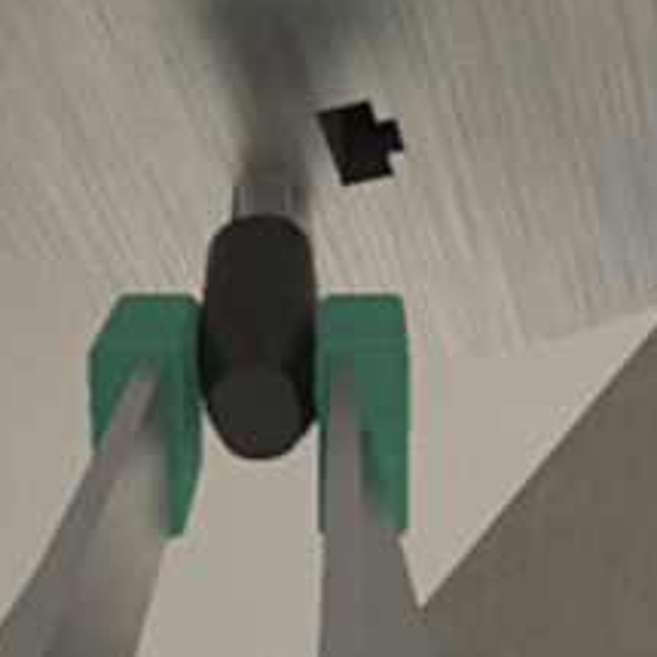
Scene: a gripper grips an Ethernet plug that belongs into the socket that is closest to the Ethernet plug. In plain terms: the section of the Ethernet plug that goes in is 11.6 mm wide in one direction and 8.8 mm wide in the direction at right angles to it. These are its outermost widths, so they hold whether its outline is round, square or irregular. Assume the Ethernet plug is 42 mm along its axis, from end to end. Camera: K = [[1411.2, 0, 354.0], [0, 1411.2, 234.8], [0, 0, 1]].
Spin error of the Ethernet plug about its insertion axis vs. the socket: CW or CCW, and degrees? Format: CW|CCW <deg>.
CW 10

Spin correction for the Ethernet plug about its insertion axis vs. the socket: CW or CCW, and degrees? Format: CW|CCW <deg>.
CCW 10

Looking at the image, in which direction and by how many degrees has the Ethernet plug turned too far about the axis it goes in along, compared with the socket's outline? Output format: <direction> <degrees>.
clockwise 10

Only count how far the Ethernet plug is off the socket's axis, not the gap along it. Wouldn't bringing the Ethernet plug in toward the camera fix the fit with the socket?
Yes

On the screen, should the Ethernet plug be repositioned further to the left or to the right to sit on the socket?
It should be repositioned further to the right.

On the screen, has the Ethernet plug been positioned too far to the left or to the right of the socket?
It has been positioned too far to the left.

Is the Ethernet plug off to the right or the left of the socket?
It's off to the left.

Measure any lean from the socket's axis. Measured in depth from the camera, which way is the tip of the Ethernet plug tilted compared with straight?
Away from the camera

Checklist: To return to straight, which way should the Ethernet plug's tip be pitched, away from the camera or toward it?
The tip should be pitched 11° toward the camera.

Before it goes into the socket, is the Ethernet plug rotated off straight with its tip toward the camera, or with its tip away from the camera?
It's rotated with its tip away from the camera.
